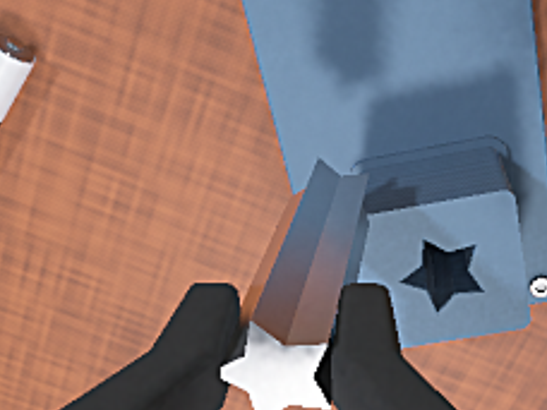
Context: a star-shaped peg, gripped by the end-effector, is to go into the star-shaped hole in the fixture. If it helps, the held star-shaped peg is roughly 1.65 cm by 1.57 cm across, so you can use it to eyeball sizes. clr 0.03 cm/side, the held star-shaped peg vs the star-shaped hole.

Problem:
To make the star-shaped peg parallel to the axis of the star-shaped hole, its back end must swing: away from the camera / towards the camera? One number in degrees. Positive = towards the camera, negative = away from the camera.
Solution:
1.3
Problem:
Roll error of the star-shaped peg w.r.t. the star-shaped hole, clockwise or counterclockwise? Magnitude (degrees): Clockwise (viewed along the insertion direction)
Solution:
clockwise, 10.9°
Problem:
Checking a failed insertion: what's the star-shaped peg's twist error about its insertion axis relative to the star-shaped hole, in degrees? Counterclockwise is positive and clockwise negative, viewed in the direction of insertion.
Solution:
-10.9°
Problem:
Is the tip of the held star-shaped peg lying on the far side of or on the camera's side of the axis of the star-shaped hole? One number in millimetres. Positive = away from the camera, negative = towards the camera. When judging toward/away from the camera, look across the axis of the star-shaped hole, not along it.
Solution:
-18.5
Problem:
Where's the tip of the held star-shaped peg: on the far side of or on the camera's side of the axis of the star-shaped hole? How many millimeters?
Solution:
camera's side, 18.5 mm
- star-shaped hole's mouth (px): [444, 274]
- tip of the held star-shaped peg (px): [333, 197]
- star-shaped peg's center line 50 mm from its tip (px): [290, 330]
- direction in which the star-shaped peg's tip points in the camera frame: [0.09, -0.49, 0.87]
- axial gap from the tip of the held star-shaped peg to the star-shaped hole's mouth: 3.6 mm
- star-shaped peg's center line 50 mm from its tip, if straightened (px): [310, 323]
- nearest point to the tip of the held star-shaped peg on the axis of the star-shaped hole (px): [444, 282]
